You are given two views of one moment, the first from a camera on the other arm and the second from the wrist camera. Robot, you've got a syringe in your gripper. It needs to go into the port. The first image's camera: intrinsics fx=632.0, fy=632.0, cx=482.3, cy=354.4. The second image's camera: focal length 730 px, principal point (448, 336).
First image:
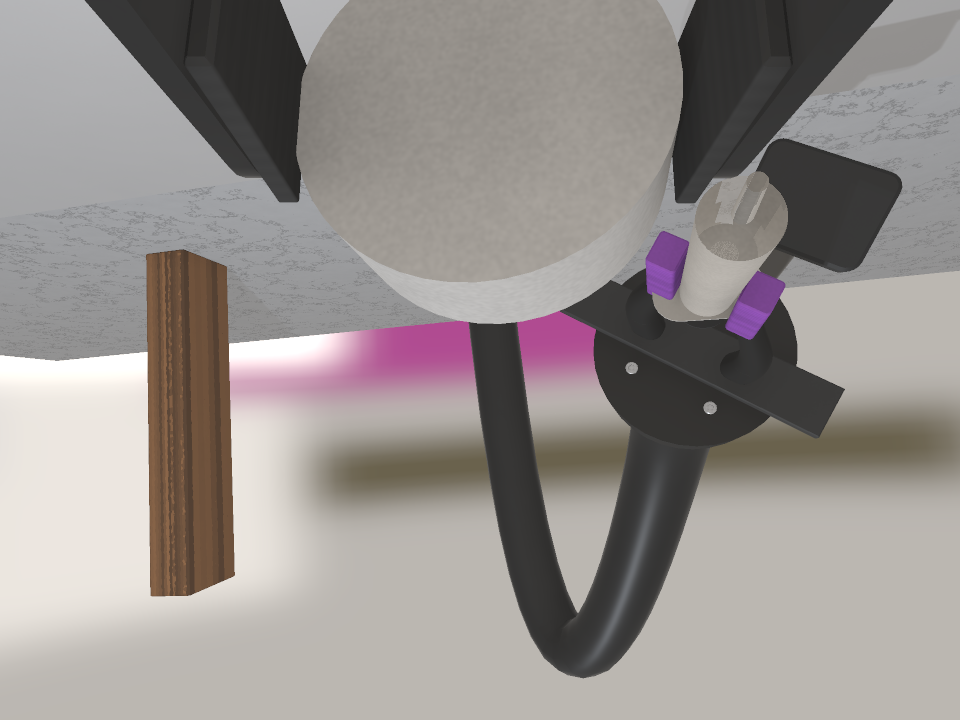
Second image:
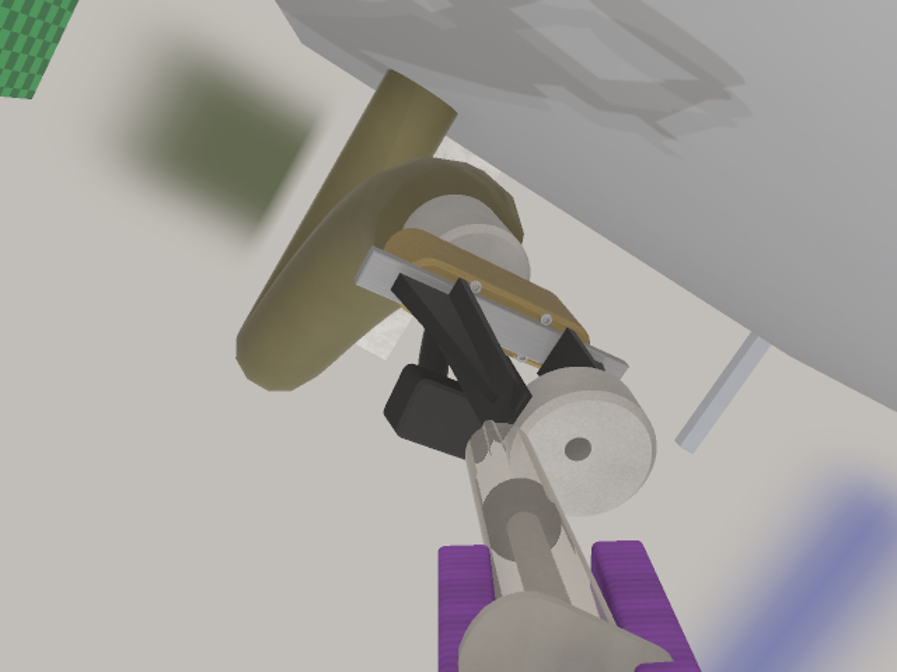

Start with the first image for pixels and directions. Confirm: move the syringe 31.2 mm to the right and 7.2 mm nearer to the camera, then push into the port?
Not yet. That move goes the wrong way. Swing the syringe's back end 3° to the left and 9° nearer to the camera, pivoting on its tip. Move the syringe 31.2 mm to the left and 7.2 mm nearer to the camera. Then slide it straight in.
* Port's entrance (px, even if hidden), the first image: (530, 158)
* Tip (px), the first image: (757, 181)
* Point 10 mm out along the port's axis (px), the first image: (538, 193)
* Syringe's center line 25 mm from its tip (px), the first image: (736, 227)
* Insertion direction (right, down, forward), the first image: [-0.18, -0.22, -0.96]
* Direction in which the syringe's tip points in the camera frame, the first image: [-0.26, -0.07, -0.96]
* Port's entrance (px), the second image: (578, 449)
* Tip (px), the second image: (489, 425)
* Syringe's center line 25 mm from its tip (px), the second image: (502, 465)
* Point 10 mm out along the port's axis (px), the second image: (586, 469)
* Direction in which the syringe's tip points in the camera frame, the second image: [-0.06, -0.22, 0.97]
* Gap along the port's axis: 14.8 mm
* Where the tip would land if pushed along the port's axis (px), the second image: (482, 398)
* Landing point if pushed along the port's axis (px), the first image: (785, 124)
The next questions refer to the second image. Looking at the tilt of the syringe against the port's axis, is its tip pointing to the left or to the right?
Left
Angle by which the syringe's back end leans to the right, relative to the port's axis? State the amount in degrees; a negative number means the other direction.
3
